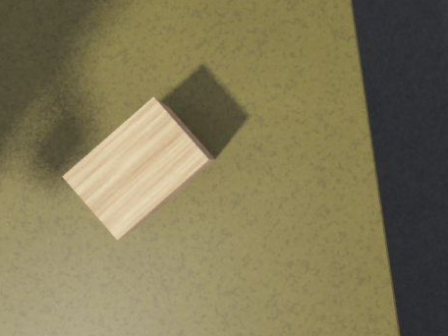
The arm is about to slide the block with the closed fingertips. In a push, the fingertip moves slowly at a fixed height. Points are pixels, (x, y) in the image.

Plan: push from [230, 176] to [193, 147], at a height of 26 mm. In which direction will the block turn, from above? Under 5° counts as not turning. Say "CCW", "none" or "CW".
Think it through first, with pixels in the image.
In the image, it goes mostly left.
The center of mass is at [145, 167].
The push's line passes above the center of mass.
Pushing left, above the center of mass, turns it counterclockwise.
Answer: CCW
